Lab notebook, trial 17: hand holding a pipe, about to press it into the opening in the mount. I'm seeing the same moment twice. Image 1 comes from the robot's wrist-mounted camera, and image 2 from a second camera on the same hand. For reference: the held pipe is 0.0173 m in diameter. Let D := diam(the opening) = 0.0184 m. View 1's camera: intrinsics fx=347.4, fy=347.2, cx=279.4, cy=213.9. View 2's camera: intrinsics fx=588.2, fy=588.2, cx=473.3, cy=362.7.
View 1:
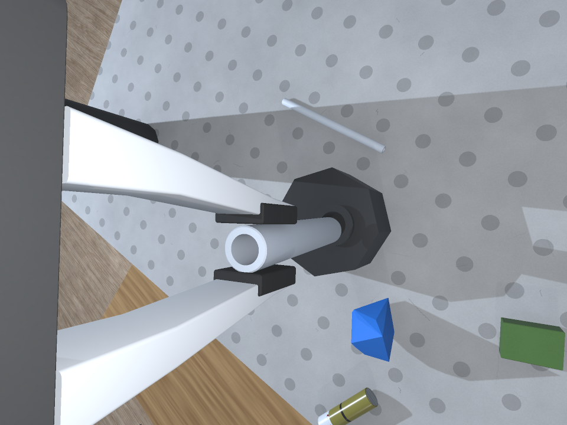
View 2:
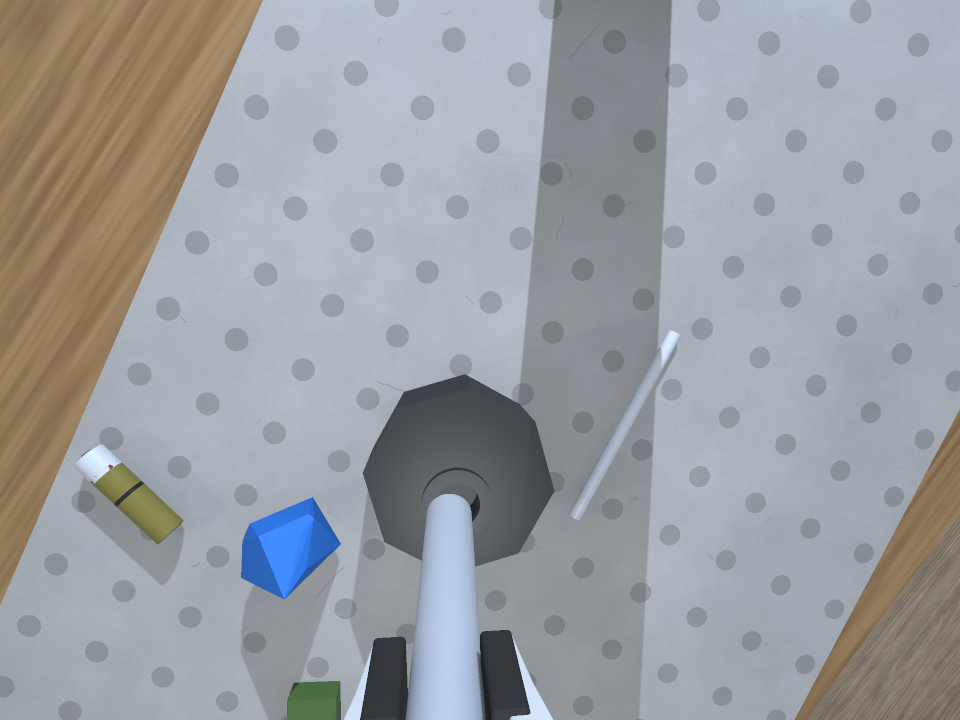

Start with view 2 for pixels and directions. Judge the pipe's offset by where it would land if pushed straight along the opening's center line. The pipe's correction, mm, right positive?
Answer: 3.6 mm

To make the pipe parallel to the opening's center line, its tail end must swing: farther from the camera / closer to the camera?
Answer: closer

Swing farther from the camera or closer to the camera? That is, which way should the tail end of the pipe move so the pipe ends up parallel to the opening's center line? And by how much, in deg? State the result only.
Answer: 5° closer

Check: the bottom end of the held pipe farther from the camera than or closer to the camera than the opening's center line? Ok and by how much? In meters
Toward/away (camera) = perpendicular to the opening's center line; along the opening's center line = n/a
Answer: 0.0003 m farther

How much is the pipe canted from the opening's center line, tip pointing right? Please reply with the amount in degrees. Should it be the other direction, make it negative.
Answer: +3

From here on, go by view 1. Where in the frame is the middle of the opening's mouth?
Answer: x=332, y=224

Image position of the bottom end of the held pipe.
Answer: x=328, y=230

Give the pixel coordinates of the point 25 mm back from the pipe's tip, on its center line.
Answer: x=317, y=232

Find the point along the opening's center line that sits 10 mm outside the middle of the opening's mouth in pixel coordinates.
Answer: x=327, y=224

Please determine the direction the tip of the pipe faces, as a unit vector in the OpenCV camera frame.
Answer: [0.39, -0.02, 0.92]

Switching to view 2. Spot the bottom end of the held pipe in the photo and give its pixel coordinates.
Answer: x=449, y=514

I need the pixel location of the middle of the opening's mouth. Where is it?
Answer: x=457, y=505

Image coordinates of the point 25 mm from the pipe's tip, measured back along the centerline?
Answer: x=448, y=547

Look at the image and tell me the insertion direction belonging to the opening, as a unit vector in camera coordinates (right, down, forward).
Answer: [-0.07, -0.10, 0.99]

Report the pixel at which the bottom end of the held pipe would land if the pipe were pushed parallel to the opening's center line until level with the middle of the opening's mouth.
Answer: x=448, y=506

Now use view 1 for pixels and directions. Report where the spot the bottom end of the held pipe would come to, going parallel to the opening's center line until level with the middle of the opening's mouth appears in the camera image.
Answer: x=333, y=229

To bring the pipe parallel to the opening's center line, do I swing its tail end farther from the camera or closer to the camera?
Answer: farther

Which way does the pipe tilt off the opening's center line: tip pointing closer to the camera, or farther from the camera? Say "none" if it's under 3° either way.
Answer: farther
